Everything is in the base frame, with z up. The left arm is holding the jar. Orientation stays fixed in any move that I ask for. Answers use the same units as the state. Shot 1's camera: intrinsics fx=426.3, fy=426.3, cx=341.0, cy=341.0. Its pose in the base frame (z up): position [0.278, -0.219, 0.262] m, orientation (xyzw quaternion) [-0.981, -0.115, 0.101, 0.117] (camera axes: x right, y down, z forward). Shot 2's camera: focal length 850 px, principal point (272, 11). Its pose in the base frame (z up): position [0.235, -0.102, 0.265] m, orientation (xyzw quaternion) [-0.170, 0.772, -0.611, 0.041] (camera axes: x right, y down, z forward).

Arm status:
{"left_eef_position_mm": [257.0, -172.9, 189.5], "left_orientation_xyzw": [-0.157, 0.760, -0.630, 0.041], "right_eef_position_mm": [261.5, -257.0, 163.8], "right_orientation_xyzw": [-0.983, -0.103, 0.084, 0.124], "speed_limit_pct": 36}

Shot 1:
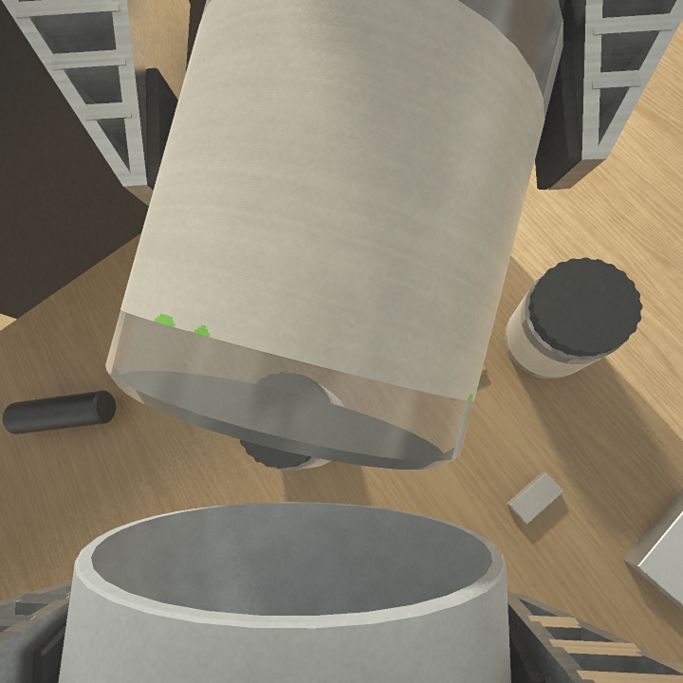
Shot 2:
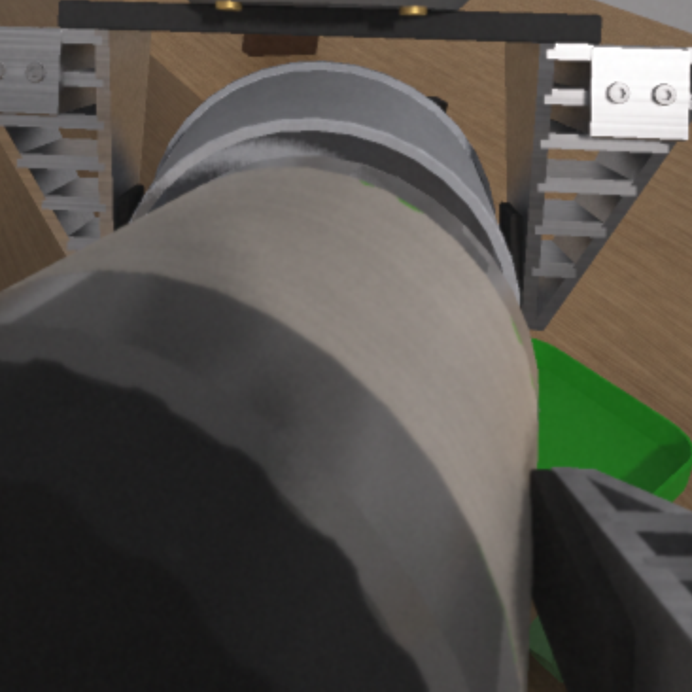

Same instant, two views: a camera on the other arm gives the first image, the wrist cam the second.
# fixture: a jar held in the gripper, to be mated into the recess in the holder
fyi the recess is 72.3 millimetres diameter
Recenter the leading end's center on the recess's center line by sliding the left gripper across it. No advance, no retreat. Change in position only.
[1.4, 0.7, -6.5]
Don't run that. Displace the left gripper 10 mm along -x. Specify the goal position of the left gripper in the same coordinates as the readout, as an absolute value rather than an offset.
[247.0, -172.9, 189.5]
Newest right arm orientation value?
[-0.983, -0.103, 0.084, 0.124]
